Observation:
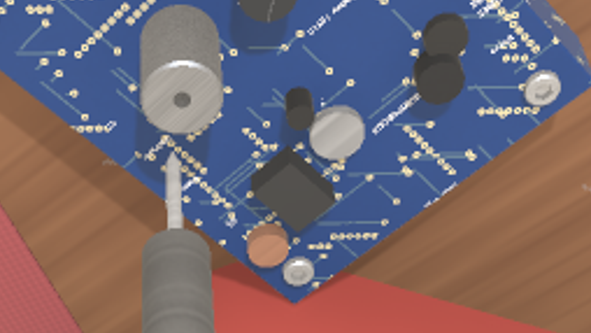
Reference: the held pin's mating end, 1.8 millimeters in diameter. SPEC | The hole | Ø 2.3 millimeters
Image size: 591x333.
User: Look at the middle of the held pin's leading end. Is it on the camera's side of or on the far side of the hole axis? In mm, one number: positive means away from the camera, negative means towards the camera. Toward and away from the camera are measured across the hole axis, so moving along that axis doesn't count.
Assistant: 3.1
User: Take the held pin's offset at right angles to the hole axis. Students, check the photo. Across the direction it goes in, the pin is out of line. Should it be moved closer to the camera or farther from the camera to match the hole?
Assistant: Closer
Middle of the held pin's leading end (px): (172, 152)
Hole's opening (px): (182, 100)
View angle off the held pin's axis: 35 deg
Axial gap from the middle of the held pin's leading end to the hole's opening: 6.9 mm
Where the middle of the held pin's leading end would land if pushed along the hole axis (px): (171, 121)
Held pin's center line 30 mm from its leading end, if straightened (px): (177, 309)
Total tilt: 0 deg
